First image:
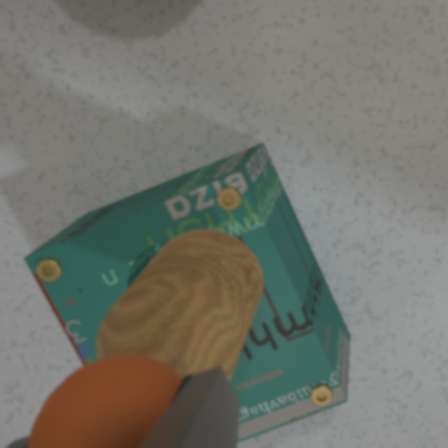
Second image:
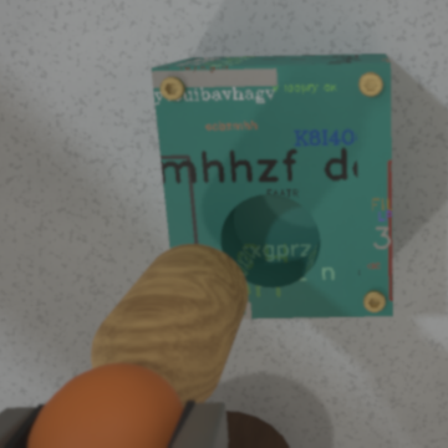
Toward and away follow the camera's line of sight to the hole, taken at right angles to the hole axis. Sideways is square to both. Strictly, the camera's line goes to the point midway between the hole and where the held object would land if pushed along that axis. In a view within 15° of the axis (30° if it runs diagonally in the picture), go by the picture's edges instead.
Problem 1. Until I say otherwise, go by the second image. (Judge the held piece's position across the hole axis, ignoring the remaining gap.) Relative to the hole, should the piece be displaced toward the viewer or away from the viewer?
Toward the viewer
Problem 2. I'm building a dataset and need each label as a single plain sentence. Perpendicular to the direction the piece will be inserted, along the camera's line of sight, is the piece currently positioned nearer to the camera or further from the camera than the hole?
It is positioned further from the camera.
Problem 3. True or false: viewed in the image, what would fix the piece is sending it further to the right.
True
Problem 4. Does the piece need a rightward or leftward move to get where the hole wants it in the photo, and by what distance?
Rightward, 11.6 mm
